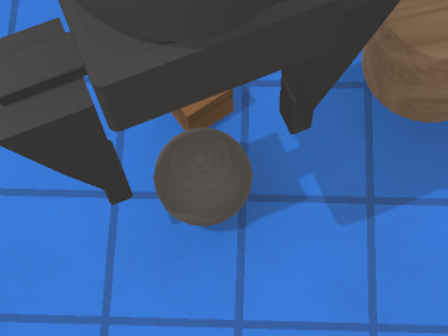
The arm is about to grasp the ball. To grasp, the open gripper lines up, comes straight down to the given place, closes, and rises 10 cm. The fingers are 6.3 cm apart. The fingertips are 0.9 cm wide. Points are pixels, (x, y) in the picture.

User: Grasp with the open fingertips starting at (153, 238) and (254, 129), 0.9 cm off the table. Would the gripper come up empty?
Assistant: No.
